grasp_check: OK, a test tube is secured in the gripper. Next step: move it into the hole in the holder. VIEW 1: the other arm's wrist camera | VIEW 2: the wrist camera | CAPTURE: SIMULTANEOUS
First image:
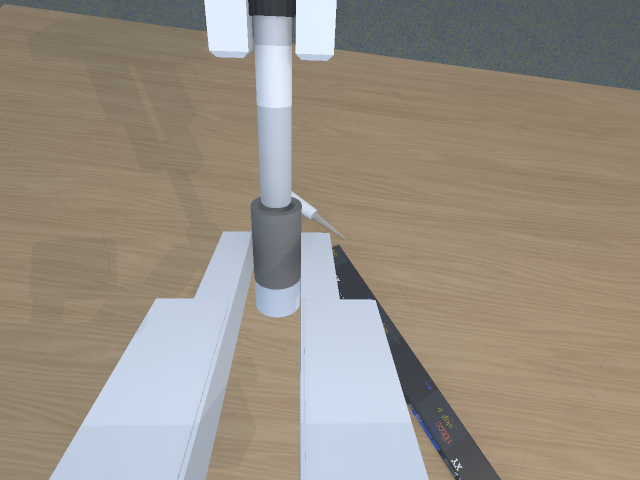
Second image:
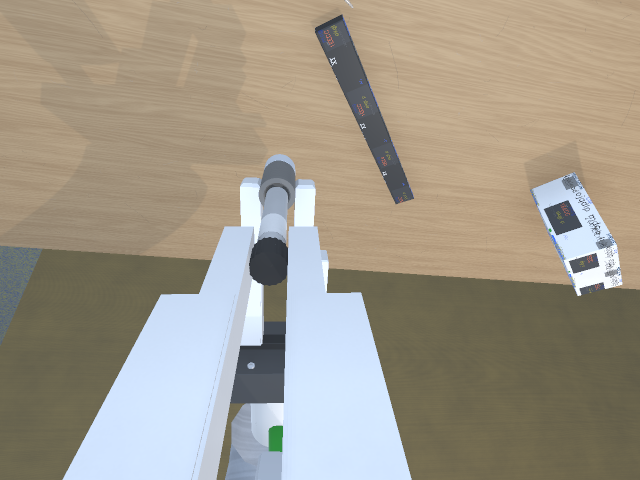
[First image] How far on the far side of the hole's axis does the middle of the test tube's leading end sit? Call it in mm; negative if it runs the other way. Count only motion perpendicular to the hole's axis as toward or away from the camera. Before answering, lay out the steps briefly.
The first image: tip at [276, 202], hole at [276, 204]
The second image: tip at [277, 196], hole at [277, 195]
Let g be the gap along the axis, d the offset away from the first image's camera, and s the offset to the right in the first image
s ≈ 0.0 mm
In the first image it looks 0.9 mm out along the axis: 0.91 g + 0.41 d = 0.9
In the second image it looks 0.5 mm out along the axis: 0.36 g - 0.92 d - 0.16 s = 0.5
Solving: g = 1.0 mm, d = -0.1 mm
So: -0.1
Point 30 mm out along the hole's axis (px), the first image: [274, 130]
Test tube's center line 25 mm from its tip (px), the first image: [275, 140]
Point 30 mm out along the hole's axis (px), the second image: [274, 217]
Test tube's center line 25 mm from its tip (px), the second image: [275, 214]
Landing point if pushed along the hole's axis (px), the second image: [277, 195]
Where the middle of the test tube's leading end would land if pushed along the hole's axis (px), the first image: [276, 204]
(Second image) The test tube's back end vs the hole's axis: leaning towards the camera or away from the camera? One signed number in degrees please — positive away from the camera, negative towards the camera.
0
